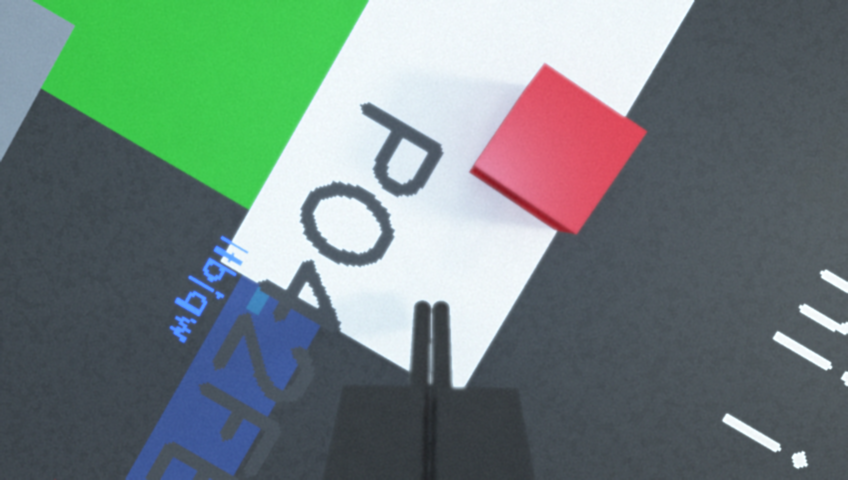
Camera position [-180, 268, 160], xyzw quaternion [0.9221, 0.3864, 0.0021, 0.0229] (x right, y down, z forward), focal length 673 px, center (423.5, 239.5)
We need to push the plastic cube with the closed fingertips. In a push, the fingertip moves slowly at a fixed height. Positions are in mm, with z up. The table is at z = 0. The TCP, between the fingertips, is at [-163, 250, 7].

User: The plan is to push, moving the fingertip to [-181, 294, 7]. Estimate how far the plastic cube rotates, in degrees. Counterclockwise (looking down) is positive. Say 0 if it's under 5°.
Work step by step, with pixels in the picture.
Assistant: The push goes from [431, 316] to [511, 126].
In the picture, it goes mostly up.
The center of mass is at [549, 153].
The push's line passes left of the center of mass.
Pushing up, left of the center of mass, turns it clockwise.
Answer: -46
